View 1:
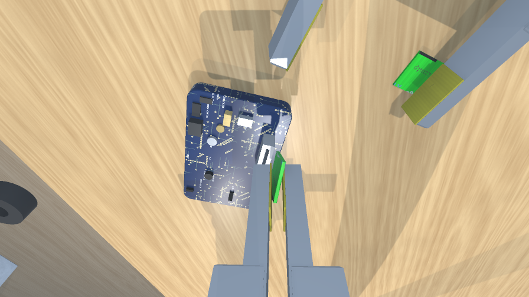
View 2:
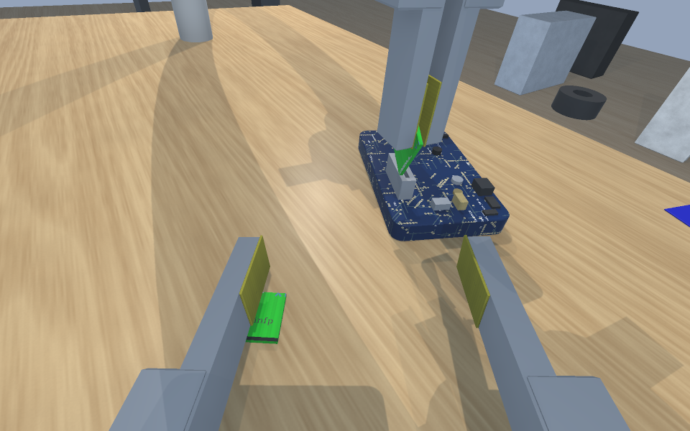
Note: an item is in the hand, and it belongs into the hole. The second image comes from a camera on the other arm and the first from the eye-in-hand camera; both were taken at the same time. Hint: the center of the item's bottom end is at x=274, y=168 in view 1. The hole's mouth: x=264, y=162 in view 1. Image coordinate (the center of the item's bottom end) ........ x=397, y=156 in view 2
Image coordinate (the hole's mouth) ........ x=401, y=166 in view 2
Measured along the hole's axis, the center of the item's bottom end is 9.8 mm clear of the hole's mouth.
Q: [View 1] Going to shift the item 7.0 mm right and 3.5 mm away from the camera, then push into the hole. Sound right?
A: Not yet. That move goes the wrong way. Swing the item's rear end 5° left and 28° away from the camera, pivoting on its leading end. Move the item 7.0 mm left and 3.5 mm away from the camera. Then guide it straight in.
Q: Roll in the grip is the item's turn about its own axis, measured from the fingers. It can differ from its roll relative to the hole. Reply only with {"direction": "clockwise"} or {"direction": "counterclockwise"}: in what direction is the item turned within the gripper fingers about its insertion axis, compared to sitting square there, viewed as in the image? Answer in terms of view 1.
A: {"direction": "clockwise"}
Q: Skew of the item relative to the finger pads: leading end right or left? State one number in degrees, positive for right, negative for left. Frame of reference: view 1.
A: -6
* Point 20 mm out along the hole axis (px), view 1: x=262, y=182
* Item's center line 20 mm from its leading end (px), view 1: x=277, y=176
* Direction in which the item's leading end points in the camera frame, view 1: [-0.05, -0.17, 0.98]
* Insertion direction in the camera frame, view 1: [0.04, -0.61, 0.79]
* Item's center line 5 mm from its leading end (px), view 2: x=399, y=152
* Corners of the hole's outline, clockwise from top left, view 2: x=394, y=155, x=398, y=155, x=409, y=177, x=405, y=177
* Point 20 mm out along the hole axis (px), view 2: x=408, y=136
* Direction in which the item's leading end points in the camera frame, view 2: [-0.15, 0.34, 0.93]
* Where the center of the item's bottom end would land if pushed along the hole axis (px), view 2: x=394, y=171
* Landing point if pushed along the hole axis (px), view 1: x=274, y=158
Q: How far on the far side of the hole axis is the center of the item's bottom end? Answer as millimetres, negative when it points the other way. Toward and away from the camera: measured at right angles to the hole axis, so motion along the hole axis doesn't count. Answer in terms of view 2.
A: -6.9
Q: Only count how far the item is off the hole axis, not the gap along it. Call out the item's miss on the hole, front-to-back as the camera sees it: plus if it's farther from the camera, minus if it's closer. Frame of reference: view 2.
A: -6.9 mm
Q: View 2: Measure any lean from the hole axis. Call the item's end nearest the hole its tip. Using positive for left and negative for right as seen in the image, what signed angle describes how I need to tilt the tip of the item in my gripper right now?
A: -11°
